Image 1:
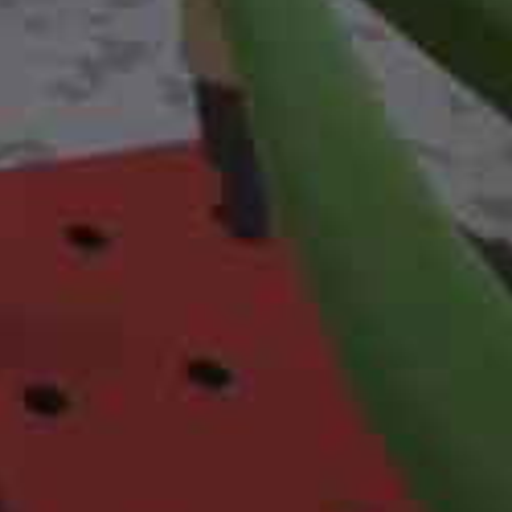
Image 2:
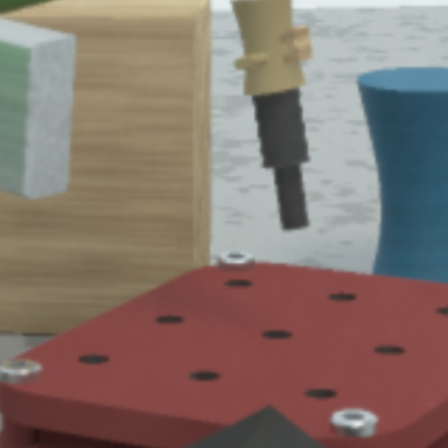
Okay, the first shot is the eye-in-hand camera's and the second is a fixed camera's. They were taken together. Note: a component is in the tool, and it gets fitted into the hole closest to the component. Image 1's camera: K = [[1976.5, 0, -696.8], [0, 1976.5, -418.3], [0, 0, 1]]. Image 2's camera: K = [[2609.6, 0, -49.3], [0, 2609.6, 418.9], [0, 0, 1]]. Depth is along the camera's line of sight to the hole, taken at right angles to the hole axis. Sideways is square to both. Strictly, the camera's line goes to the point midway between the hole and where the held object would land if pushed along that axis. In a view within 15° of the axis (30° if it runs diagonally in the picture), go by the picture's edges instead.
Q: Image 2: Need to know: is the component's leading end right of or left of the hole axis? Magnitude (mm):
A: 2.4 mm right
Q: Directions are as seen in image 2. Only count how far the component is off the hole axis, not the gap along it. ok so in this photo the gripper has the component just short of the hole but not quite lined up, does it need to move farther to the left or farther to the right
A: farther to the left
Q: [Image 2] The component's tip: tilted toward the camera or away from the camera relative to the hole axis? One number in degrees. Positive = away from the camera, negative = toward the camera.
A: -5
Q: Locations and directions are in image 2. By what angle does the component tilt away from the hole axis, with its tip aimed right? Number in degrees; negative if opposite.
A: 9
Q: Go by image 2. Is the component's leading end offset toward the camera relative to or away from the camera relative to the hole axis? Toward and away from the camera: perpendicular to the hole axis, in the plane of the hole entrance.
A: toward
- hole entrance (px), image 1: (207, 373)
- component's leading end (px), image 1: (248, 231)
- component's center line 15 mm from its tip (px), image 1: (233, 99)
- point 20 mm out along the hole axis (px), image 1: (222, 197)
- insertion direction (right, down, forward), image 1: [0.06, 0.96, 0.29]
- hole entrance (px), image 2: (276, 334)
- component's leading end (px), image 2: (295, 227)
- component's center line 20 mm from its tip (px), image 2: (274, 86)
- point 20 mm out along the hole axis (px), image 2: (278, 197)
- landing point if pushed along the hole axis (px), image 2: (293, 337)
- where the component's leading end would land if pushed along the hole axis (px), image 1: (236, 371)
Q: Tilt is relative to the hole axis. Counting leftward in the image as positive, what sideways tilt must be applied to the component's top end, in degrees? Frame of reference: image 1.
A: -9°
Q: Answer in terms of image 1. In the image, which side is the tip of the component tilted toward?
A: Right
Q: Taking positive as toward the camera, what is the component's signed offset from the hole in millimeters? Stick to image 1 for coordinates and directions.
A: -1.4 mm
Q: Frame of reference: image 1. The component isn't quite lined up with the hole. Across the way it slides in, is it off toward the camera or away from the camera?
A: away
